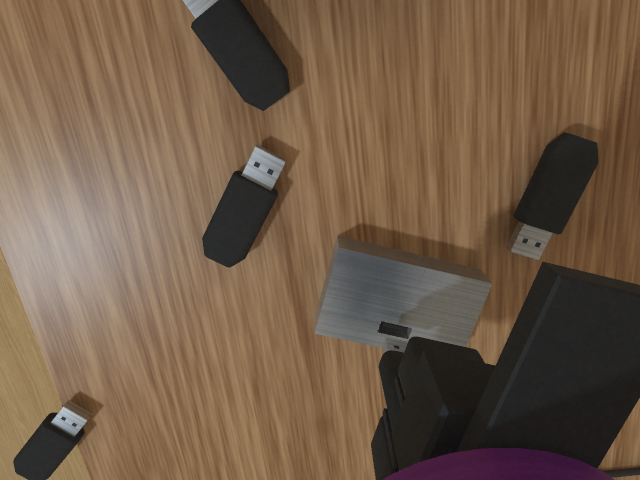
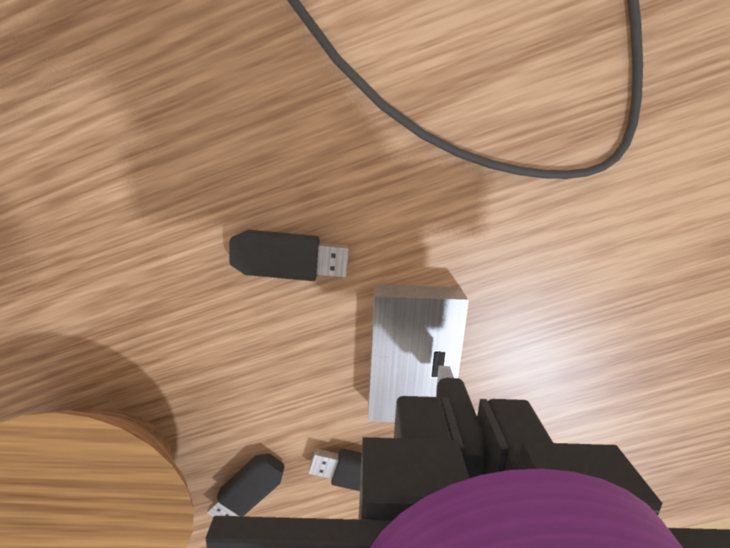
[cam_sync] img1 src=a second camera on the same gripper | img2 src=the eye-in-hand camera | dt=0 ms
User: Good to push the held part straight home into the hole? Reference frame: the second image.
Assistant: Yes. It's lined up and straight, so push it straight in.

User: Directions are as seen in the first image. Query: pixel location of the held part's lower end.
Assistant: (399, 344)

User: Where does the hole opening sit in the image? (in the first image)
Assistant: (394, 330)

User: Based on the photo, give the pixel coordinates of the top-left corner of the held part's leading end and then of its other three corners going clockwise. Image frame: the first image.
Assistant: (385, 336), (416, 343), (412, 353), (381, 346)

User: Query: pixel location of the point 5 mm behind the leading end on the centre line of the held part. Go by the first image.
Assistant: (401, 352)

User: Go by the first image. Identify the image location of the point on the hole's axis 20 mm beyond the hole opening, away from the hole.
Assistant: (404, 360)

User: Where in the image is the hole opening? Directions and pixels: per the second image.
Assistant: (438, 364)

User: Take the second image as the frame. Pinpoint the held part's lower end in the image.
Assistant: (442, 378)

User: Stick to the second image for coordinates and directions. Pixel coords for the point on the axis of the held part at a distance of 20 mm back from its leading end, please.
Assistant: (453, 411)

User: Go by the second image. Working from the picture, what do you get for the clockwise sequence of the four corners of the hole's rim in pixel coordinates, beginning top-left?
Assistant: (433, 350), (446, 351), (442, 377), (430, 377)

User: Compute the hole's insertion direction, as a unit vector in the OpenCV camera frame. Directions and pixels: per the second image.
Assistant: [0.00, -0.34, 0.94]

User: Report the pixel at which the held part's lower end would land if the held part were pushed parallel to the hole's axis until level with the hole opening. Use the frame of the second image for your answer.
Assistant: (438, 364)

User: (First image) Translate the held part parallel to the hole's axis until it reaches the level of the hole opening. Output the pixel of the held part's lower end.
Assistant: (394, 330)
